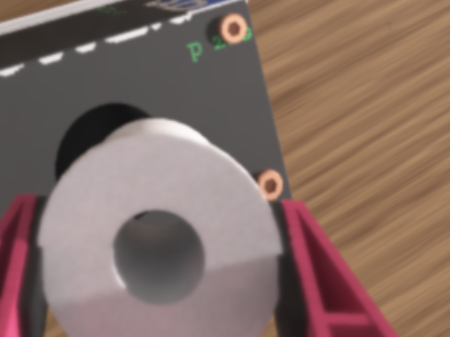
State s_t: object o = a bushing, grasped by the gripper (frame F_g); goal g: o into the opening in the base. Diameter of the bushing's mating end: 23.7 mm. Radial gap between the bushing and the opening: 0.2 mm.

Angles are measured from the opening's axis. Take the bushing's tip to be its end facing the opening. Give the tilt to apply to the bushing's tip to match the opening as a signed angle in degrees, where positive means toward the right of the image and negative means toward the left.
-24°
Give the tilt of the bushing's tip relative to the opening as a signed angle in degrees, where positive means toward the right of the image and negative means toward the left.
+24°
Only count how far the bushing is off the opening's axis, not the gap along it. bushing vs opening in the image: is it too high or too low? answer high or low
high
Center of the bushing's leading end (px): (156, 190)
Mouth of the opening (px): (113, 164)
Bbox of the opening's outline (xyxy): [55, 102, 169, 227]
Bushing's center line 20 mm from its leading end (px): (157, 227)
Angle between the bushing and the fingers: 22°
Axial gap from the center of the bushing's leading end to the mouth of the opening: 24 mm
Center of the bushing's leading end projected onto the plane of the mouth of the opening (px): (106, 156)
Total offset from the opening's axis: 2 mm
